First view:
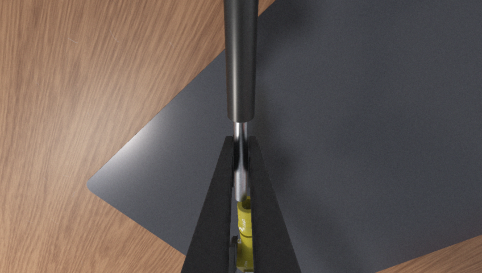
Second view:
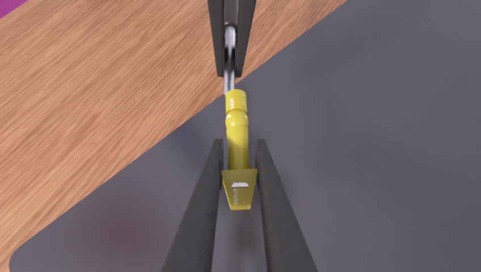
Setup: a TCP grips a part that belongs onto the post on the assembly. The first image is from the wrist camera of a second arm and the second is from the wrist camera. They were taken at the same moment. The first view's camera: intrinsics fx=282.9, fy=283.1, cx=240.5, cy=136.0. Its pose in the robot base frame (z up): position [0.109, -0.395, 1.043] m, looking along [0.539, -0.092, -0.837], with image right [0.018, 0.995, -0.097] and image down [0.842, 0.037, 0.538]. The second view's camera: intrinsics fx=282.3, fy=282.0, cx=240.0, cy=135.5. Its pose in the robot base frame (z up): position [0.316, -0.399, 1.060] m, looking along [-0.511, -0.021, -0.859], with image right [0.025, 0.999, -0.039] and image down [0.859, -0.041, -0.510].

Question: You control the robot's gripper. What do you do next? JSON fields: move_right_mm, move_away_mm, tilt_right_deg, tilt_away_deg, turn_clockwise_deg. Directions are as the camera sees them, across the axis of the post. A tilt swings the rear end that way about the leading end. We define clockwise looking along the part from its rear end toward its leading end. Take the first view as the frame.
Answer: {"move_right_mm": -3.7, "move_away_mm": 3.4, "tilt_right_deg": -2, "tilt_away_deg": 0, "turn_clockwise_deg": 0}
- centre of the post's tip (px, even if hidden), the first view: [241, 197]
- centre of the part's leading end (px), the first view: [248, 204]
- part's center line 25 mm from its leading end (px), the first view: [249, 232]
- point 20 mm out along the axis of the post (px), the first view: [241, 221]
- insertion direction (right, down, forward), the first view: [0.00, -0.79, -0.61]
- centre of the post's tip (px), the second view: [229, 96]
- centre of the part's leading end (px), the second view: [235, 94]
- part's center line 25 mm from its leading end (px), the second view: [237, 135]
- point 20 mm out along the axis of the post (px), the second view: [228, 128]
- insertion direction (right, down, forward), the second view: [0.00, -0.90, 0.44]
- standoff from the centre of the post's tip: 0.0010 m
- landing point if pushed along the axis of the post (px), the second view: [235, 93]
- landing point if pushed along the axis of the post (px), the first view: [248, 203]
